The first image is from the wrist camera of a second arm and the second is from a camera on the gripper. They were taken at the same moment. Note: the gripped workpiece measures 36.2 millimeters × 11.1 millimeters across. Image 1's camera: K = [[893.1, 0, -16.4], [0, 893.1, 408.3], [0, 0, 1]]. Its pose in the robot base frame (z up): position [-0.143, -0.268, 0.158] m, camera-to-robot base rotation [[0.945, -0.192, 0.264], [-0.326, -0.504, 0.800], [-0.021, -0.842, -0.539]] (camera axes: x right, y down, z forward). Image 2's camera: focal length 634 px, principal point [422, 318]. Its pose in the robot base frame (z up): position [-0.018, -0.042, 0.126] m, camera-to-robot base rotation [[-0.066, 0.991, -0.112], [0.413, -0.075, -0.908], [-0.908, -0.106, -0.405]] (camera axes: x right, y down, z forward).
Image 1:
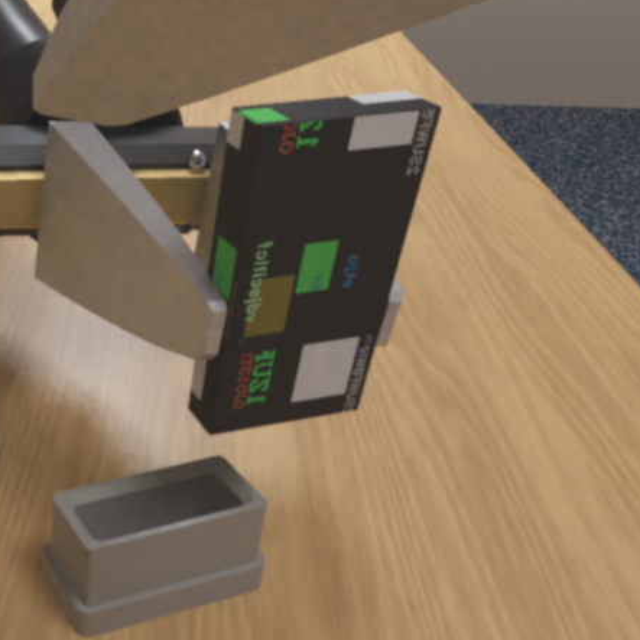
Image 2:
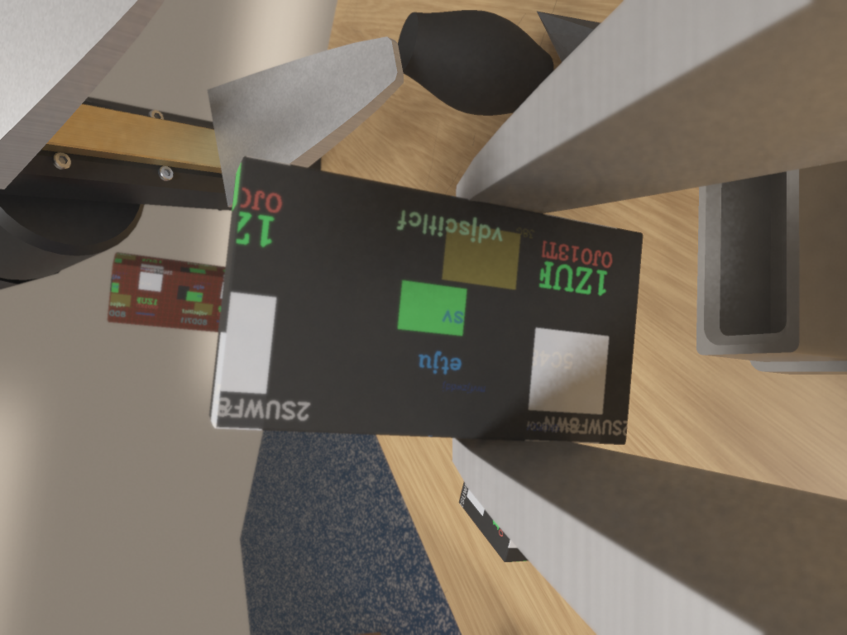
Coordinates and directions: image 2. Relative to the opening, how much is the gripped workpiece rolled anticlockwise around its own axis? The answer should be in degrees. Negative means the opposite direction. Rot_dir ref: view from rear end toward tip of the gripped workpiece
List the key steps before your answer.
Across its tip, its midline runs from [605, 439] to [623, 236]
Matched to the opening, that would run from [611, 441] to [618, 237]
So it's rolled about 4° clockwise
Answer: -4

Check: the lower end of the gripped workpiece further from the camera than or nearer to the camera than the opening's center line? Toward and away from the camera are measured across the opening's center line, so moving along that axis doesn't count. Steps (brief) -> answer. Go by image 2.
Image 2: tip at [614, 337], opening at [744, 229]
Image 1: tip at [272, 409], opening at [159, 499]
Let g be the gap along the axis, d the offset away from image 2's camera, and s the offset downward in image 2
s ≈ 23.2 mm
In image 2 it looks 14.2 mm out along the axis: 0.66 g + 0.75 d - 0.1 s = 14.2
In image 1 it looks 22.8 mm out along the axis: 0.79 g - 0.59 d + 0.18 s = 22.8
Solving: g = 24.2 mm, d = 0.8 mm
Answer: Further

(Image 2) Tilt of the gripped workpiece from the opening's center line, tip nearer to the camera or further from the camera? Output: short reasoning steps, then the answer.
If it were straight, the gripped workpiece would be seen about 49° from end-on
It's seen about 52° from end-on
Its rear end leans 52 - 49 = 3° further from the camera, so its tip points nearer to the camera
Answer: Nearer

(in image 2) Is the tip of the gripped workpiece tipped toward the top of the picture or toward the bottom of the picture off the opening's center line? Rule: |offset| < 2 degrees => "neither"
neither
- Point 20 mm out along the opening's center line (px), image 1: [166, 429]
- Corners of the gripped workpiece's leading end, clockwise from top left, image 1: [186, 408], [330, 384], [358, 410], [209, 436]
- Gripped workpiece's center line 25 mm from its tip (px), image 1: [293, 310]
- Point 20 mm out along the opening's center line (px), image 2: [663, 210]
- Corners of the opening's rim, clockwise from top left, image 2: [714, 141], [779, 116], [778, 331], [712, 335]
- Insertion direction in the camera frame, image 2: [0.91, 0.11, 0.40]
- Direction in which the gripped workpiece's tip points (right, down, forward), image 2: [0.92, 0.11, 0.37]
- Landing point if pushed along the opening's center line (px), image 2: [713, 349]
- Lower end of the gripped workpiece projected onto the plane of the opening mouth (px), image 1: [256, 495]
